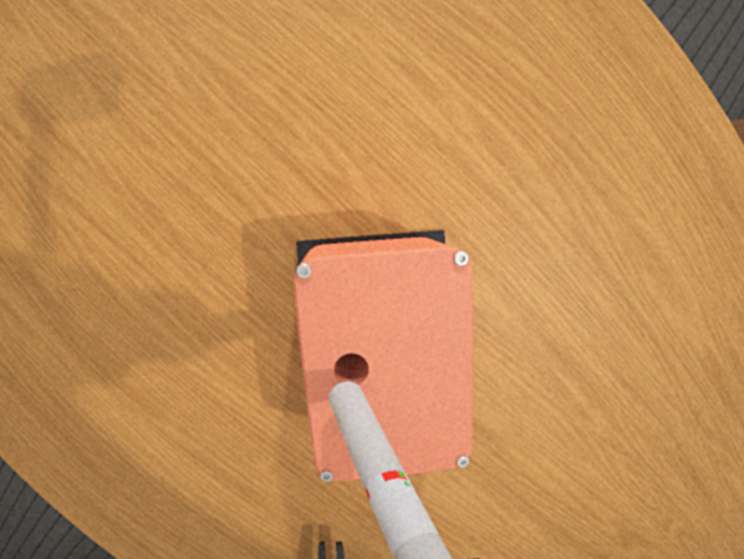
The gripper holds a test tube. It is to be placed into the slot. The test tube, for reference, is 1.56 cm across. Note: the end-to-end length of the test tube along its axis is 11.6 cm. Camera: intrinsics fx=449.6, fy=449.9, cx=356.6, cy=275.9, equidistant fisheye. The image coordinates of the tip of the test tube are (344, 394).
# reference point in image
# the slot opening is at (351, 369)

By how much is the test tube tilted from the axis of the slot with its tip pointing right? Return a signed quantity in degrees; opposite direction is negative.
-13
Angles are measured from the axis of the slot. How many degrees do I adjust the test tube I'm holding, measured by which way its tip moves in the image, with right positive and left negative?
13°
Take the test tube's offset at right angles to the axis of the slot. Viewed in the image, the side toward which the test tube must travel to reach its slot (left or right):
Right
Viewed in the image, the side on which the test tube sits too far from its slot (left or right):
Left
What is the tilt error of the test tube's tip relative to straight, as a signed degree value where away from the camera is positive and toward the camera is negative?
-13°
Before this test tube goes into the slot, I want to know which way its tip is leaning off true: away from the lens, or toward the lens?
Toward the lens
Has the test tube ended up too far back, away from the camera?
Yes
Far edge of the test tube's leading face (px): (344, 407)
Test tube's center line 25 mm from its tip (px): (360, 429)
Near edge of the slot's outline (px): (350, 353)
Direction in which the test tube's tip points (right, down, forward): [-0.28, -0.35, 0.90]
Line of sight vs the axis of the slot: 21 deg
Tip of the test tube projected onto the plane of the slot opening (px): (344, 387)
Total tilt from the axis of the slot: 18 deg
